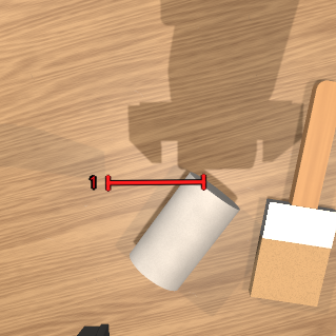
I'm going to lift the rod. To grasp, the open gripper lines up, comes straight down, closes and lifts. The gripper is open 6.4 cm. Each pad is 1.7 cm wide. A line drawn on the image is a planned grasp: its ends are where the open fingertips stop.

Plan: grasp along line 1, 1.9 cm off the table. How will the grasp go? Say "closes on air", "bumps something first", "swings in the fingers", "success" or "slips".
bumps something first
